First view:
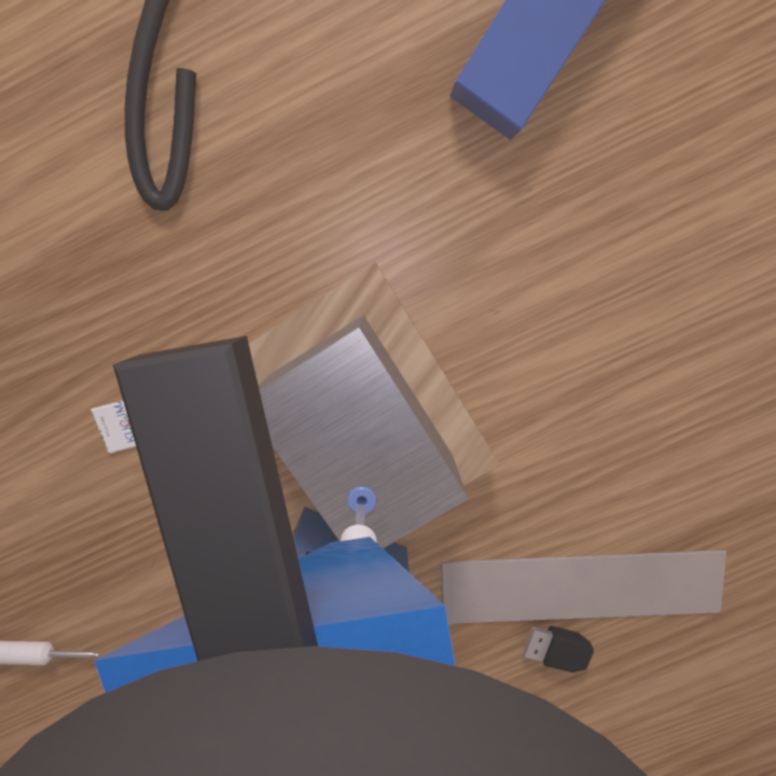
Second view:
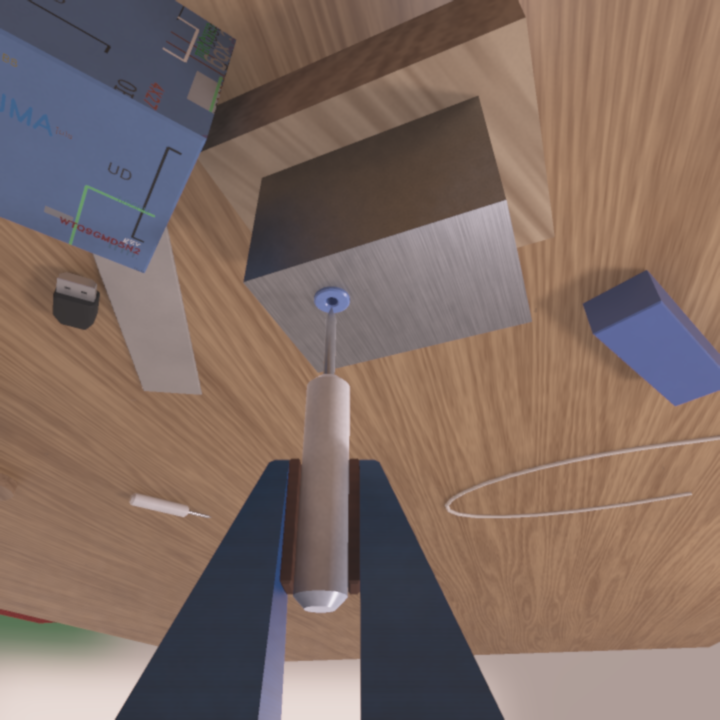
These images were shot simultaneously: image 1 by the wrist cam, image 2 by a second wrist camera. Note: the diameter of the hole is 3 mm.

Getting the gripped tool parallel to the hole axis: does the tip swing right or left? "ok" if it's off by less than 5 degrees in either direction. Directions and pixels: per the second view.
ok
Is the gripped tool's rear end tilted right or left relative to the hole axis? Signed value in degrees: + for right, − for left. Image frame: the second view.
0.0
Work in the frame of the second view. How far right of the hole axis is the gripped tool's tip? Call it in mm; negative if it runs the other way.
0
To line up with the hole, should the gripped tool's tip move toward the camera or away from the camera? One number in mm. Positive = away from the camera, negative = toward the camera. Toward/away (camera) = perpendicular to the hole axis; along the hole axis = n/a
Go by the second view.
0
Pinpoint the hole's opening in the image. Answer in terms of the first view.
(361, 501)
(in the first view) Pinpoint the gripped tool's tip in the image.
(361, 504)
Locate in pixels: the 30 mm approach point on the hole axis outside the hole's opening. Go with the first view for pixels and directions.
(357, 550)
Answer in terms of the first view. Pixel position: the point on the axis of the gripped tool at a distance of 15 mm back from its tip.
(359, 526)
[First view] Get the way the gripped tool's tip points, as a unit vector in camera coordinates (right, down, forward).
[-0.01, -0.22, 0.98]
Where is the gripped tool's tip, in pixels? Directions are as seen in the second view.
(331, 307)
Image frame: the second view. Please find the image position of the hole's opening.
(331, 302)
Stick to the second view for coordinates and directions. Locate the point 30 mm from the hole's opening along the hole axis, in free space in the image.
(327, 407)
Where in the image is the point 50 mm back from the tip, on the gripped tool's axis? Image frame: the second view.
(323, 507)
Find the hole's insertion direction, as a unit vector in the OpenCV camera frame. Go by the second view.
[0.00, -0.81, 0.59]
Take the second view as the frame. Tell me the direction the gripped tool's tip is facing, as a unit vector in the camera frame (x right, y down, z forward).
[0.00, -0.81, 0.58]
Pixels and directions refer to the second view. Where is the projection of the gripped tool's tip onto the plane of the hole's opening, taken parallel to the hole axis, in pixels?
(331, 302)
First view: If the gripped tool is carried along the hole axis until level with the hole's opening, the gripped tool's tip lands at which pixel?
(361, 501)
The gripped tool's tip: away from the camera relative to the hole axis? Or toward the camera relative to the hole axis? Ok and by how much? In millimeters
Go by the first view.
0 mm
